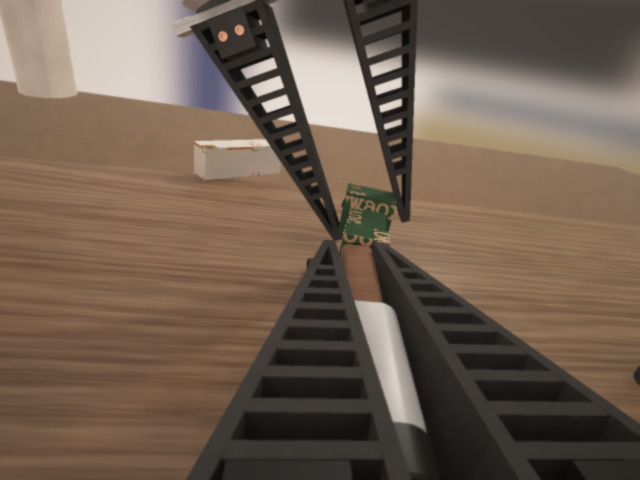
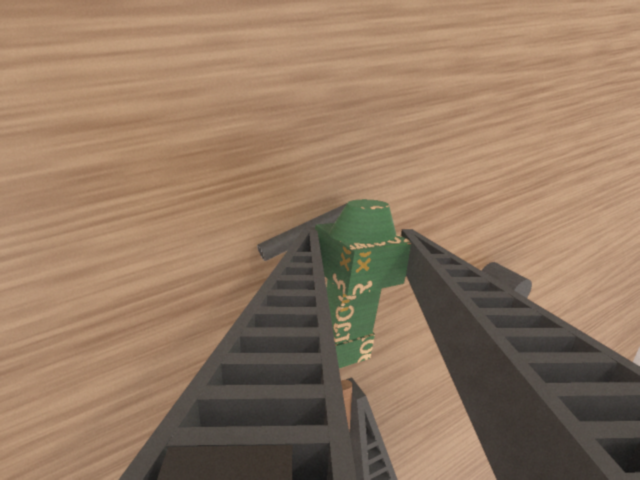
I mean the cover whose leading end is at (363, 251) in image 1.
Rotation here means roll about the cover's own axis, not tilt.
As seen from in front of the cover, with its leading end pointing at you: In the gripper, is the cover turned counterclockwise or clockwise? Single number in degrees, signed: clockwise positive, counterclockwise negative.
28
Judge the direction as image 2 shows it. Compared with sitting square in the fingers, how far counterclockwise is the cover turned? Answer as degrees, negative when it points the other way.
28
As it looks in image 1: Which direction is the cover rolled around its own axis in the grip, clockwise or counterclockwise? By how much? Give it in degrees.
28 degrees clockwise
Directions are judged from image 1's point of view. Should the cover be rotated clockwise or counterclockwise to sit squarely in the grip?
counterclockwise
